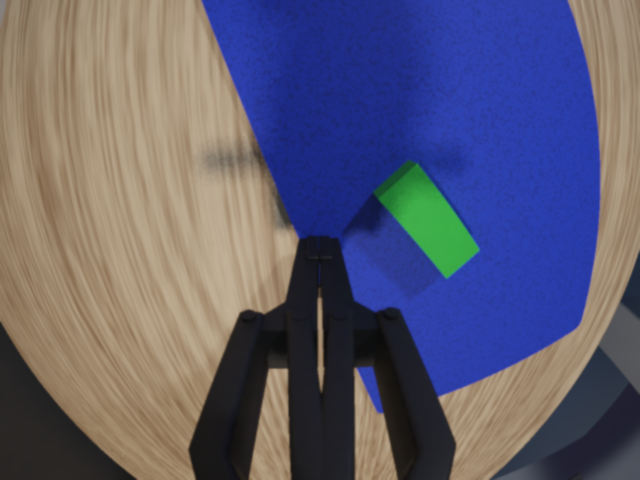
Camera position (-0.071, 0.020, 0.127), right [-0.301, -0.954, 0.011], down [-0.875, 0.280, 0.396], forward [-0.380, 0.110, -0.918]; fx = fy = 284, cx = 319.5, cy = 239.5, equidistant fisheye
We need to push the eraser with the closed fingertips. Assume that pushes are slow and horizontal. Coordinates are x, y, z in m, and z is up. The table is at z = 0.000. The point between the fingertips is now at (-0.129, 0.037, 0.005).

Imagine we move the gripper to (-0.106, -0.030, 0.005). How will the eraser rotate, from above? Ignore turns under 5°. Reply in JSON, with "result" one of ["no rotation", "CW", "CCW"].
{"result": "CW"}

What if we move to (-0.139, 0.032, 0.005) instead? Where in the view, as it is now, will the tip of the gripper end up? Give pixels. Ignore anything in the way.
(335, 268)

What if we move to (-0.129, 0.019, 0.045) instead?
(368, 290)
